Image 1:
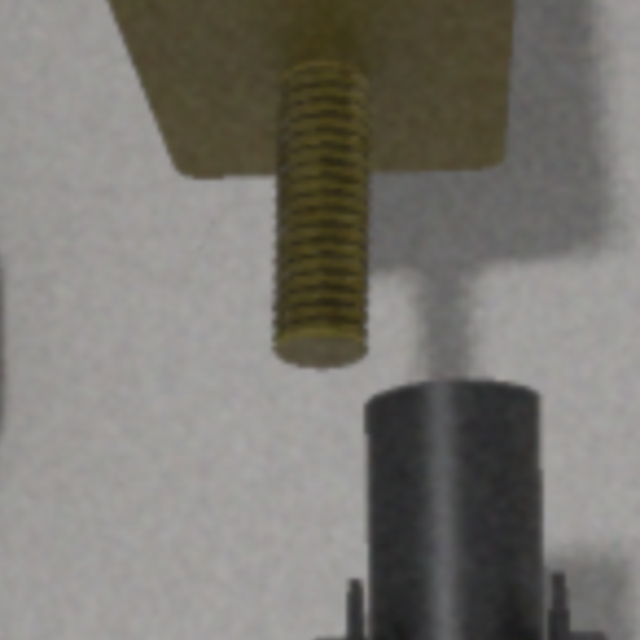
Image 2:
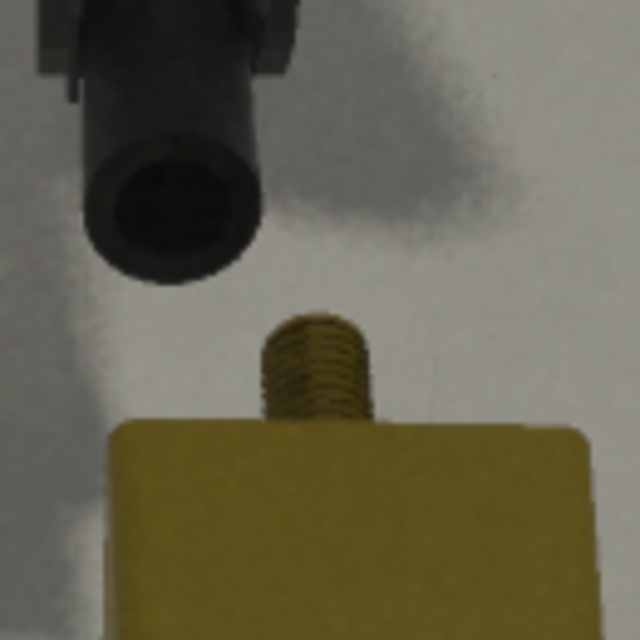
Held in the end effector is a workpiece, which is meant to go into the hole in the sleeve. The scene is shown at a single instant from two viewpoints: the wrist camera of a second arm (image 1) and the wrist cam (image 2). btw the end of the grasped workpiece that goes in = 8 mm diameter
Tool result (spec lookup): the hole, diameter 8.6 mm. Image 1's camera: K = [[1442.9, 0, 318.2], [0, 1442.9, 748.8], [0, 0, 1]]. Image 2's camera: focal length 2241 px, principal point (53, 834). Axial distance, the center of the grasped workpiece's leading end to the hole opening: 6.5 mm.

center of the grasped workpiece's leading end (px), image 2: (314, 351)
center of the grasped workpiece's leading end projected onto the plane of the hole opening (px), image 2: (308, 295)
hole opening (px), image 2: (172, 211)
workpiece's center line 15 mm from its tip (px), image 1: (323, 174)
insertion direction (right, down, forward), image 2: [0.00, -0.77, 0.63]
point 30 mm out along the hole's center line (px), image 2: (188, 492)
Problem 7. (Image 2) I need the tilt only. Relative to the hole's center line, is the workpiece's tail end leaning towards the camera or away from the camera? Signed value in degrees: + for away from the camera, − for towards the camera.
4
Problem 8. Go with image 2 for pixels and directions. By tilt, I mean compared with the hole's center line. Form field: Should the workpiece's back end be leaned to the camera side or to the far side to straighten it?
The back end should be leaned 4° to the camera side.
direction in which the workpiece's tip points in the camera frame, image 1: [-0.02, 1.00, -0.09]
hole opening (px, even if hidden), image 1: (452, 403)
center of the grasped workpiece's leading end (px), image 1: (320, 353)
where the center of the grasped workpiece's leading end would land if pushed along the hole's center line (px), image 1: (321, 433)
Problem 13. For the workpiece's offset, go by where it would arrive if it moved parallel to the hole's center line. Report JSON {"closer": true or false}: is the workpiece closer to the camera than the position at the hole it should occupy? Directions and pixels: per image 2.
{"closer": false}
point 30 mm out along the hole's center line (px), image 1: (443, 4)
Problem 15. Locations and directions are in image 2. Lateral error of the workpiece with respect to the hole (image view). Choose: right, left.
Right
